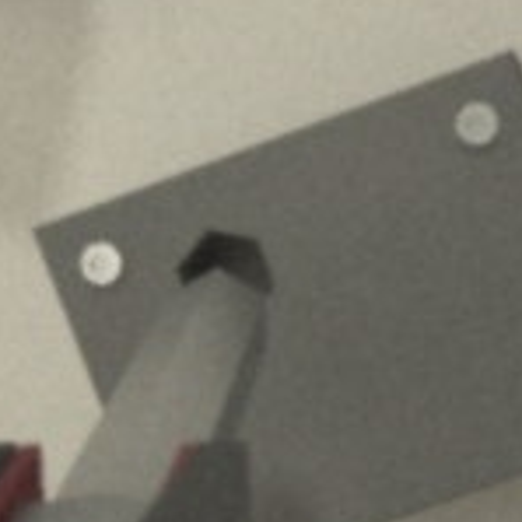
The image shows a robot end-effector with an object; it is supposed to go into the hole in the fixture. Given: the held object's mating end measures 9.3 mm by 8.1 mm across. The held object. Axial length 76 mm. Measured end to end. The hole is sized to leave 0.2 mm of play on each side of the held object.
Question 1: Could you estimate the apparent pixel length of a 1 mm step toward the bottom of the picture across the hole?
10.4
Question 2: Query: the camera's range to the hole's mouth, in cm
21.9 cm
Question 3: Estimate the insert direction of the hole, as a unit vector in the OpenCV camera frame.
[0.05, -0.17, 0.98]
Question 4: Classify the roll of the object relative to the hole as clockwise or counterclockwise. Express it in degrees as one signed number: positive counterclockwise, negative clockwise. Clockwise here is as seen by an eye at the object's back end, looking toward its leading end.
-20
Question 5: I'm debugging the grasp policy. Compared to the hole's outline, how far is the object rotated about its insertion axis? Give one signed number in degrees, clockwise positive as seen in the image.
20°
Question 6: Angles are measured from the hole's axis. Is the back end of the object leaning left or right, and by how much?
Right, 3°
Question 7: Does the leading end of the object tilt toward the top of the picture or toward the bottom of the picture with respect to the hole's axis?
up
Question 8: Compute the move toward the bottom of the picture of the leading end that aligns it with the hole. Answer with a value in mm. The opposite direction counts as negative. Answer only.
-2.0
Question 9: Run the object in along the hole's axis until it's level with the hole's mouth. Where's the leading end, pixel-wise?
(258, 298)
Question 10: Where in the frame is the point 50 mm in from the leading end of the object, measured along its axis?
(142, 488)
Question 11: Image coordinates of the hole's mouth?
(225, 277)
